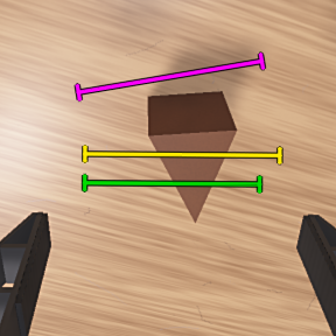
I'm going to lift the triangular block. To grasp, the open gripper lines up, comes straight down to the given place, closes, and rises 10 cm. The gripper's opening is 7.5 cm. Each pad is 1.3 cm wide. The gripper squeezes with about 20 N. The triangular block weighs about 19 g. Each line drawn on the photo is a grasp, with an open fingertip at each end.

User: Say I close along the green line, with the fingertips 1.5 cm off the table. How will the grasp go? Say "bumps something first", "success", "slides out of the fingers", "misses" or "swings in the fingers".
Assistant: success
